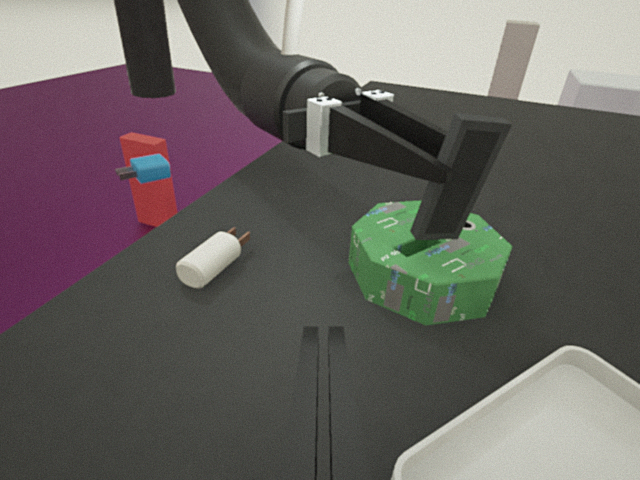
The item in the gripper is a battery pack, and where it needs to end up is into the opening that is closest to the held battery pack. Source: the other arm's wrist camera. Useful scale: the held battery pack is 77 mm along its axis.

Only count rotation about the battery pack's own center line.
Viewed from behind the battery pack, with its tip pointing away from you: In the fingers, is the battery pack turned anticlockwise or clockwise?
Clockwise
